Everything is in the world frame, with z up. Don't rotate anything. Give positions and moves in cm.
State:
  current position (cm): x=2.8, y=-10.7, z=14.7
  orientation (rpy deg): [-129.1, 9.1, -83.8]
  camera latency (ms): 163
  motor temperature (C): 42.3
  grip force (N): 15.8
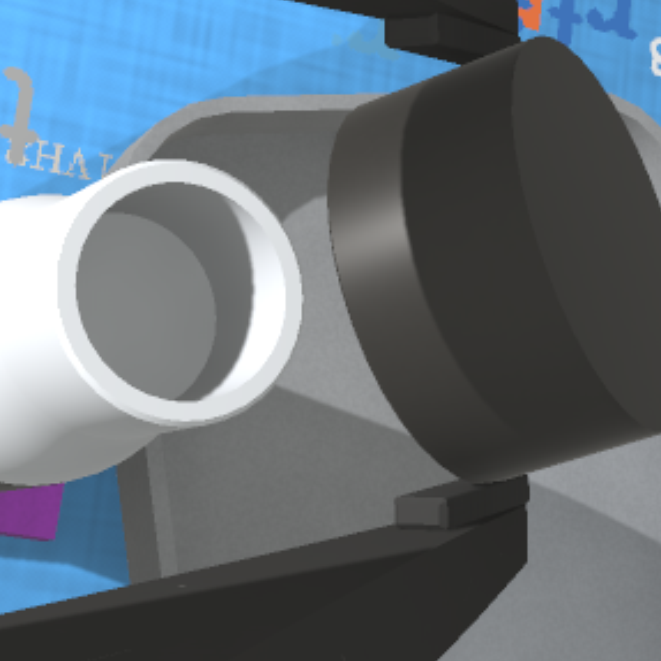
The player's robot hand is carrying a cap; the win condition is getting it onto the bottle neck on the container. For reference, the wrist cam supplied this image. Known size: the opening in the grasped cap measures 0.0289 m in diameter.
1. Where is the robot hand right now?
x=2.8, y=-10.7, z=14.7
